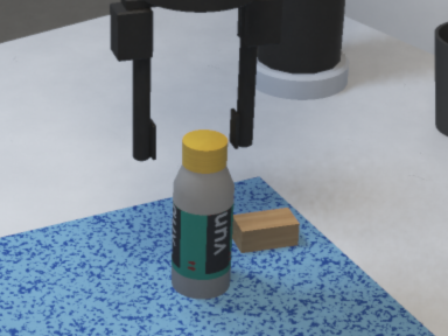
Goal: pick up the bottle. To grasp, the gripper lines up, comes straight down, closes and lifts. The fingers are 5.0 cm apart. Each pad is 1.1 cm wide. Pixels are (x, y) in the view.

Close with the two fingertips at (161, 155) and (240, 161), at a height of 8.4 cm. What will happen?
It slips out as the fingers close.
